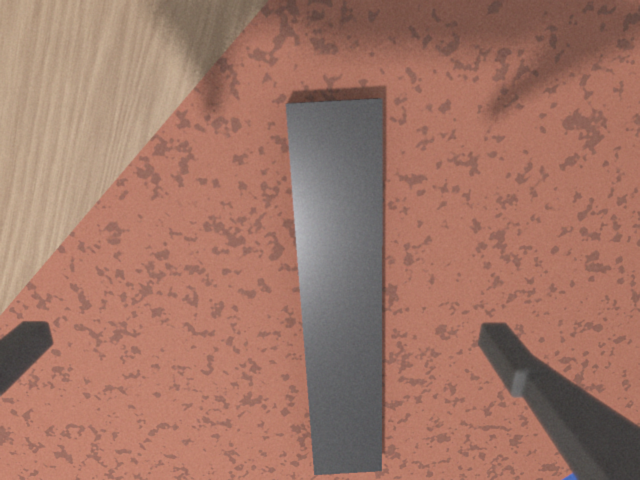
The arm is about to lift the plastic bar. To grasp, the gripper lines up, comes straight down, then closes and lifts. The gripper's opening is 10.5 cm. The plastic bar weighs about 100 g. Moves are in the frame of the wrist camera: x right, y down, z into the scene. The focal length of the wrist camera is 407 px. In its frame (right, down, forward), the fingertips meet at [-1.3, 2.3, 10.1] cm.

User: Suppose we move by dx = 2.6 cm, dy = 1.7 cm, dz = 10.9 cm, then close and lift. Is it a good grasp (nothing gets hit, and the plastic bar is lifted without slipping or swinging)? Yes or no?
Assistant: No

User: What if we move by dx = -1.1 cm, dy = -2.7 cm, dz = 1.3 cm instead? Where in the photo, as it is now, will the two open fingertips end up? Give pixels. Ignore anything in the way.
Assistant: [42, 224] and [420, 227]

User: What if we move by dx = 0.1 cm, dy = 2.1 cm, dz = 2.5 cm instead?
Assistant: [110, 382] and [452, 382]

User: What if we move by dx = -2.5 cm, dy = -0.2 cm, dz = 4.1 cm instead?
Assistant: [56, 298] and [360, 300]

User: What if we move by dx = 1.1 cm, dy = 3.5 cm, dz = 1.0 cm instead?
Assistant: [115, 453] and [503, 451]
